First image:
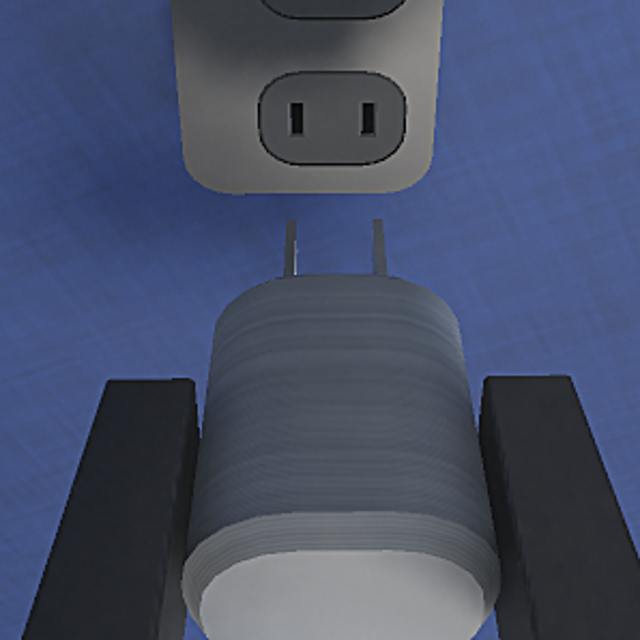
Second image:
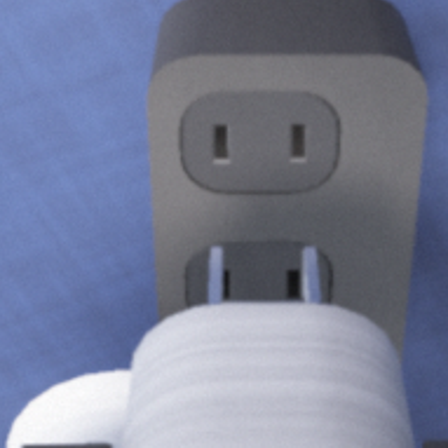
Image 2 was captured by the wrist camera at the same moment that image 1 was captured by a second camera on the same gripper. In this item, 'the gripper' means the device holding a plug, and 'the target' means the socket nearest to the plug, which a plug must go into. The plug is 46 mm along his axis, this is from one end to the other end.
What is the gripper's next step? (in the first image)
It's lined up and straight, so guide it straight in.
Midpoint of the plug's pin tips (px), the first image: (334,233)
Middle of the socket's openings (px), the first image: (332,119)
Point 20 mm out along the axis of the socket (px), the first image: (334,207)
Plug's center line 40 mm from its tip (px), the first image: (340,545)
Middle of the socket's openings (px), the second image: (260,143)
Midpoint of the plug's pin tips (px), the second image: (263,262)
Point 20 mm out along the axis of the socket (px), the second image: (262,235)
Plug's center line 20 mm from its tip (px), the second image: (266,396)
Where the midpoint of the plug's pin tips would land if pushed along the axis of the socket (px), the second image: (260,143)
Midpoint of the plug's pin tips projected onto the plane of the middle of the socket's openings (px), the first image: (331,119)
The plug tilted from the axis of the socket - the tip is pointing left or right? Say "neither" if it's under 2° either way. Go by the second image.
neither
